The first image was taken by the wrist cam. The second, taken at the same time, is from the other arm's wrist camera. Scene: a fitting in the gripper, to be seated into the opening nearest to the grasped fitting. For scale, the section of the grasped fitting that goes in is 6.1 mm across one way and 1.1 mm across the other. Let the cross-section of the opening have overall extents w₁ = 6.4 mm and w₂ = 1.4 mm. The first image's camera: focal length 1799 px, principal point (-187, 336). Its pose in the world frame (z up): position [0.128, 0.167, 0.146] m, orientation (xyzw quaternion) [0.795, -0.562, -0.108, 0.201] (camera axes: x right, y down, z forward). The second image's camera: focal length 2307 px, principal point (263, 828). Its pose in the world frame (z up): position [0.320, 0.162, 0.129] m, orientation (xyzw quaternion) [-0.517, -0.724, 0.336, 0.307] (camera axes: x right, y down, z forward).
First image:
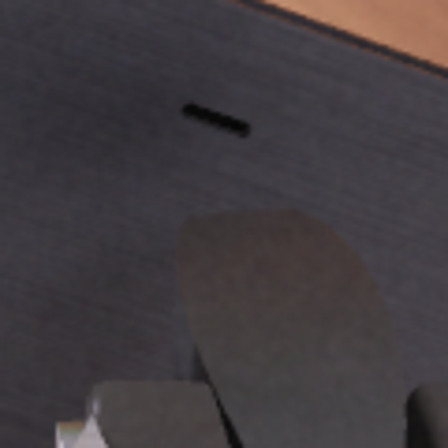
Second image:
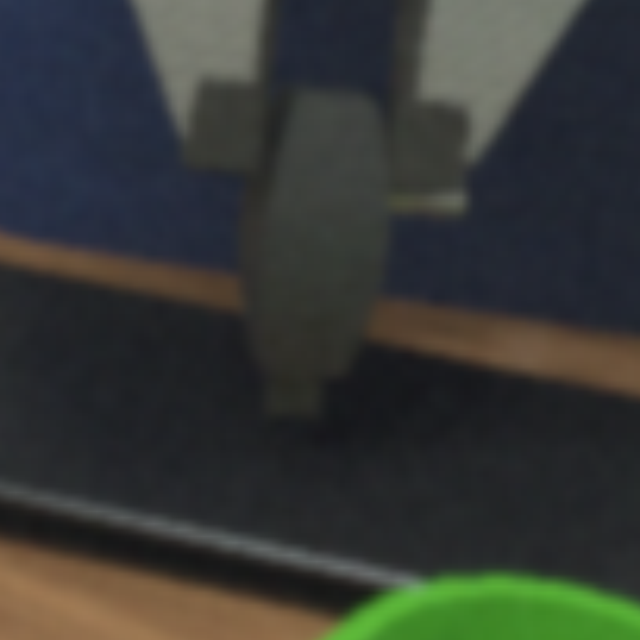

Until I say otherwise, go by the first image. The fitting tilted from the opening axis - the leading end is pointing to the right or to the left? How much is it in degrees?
right, 2°

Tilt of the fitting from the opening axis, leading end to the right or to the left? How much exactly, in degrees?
right, 2°

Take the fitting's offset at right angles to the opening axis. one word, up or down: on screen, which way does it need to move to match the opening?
up

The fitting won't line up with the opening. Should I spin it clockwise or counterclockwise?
Spin it 27° clockwise.

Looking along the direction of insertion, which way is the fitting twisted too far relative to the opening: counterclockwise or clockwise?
counterclockwise

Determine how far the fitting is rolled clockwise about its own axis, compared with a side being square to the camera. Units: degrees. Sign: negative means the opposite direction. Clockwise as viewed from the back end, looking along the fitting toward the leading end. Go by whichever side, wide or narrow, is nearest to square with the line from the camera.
17

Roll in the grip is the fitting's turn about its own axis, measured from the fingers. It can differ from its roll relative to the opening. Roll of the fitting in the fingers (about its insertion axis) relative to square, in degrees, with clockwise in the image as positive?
-8°

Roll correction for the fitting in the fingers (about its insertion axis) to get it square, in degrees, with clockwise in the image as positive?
8°

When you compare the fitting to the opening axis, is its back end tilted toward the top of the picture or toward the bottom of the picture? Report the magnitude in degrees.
down, 13°

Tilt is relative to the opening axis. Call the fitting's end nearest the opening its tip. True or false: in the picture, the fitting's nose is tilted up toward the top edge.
True
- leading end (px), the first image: (223, 217)
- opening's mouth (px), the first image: (216, 120)
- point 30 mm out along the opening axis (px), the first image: (329, 268)
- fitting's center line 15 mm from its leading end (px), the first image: (264, 336)
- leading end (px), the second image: (291, 413)
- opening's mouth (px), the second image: (273, 508)
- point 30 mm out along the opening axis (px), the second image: (302, 253)
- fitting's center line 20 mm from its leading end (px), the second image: (312, 231)
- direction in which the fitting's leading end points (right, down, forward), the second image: [-0.11, 0.92, 0.39]
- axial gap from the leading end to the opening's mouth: 9.3 mm
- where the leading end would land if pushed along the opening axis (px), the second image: (282, 488)
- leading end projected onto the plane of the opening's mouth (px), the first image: (194, 174)
